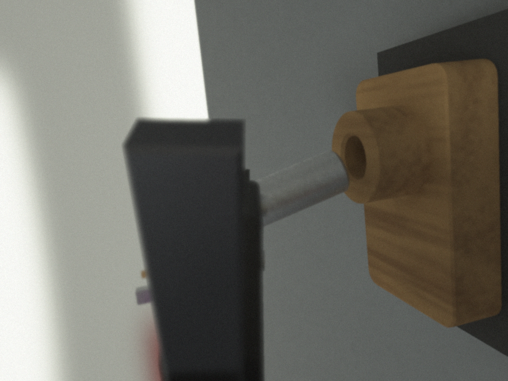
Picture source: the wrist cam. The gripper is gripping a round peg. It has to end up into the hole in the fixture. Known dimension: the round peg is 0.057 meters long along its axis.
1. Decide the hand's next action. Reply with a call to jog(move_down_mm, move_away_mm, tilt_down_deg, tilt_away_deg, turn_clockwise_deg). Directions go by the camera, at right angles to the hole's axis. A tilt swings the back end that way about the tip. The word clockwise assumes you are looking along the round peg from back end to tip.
jog(-2.9, 3.3, -14, -8, 0)
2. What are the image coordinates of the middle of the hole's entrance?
(352, 158)
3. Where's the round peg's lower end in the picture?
(340, 169)
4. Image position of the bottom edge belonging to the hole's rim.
(355, 180)
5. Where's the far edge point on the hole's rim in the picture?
(342, 160)
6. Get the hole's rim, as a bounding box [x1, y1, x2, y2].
[341, 136, 364, 180]
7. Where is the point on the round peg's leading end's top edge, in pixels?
(333, 151)
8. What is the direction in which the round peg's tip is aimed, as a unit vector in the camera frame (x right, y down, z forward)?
[0.92, -0.39, 0.09]
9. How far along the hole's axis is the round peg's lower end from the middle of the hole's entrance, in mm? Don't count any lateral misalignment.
7 mm
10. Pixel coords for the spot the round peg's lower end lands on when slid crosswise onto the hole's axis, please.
(334, 161)
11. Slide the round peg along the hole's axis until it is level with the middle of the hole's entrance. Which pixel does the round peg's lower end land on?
(359, 166)
